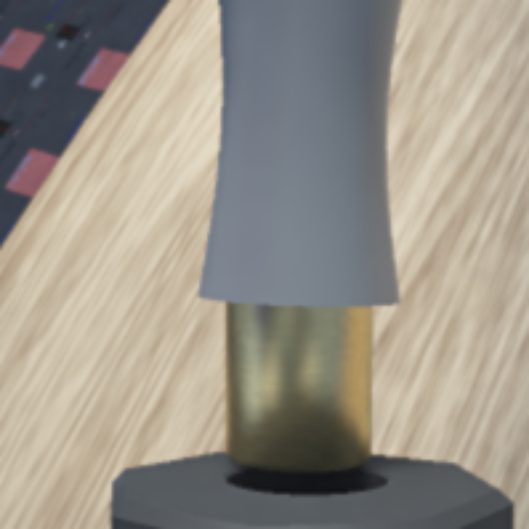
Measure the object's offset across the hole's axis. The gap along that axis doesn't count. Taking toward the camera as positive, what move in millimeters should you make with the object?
10.4 mm

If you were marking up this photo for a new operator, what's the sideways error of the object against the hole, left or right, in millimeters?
Left, 1.1 mm
